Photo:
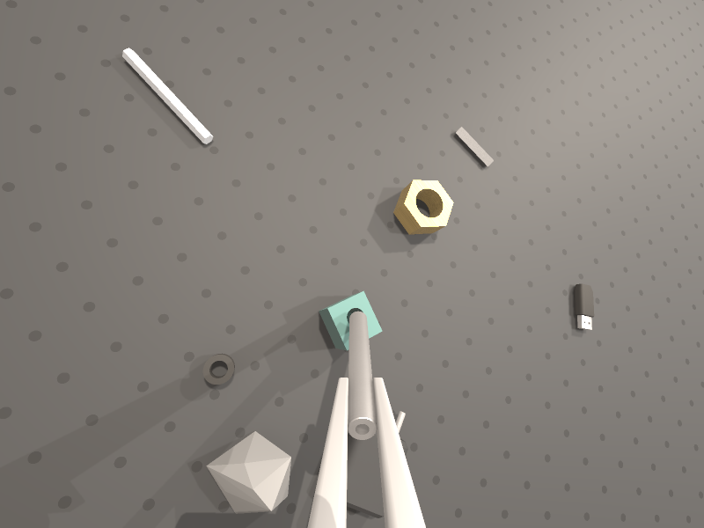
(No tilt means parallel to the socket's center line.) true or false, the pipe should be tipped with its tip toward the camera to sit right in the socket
true
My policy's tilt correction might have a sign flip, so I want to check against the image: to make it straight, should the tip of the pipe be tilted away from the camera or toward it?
The tip should be tilted toward the camera.
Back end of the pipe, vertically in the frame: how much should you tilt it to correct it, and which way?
28°, up
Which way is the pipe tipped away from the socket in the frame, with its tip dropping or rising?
rising
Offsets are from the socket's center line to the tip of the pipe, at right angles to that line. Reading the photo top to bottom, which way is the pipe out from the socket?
Toward the bottom
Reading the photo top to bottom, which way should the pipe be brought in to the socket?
Toward the top
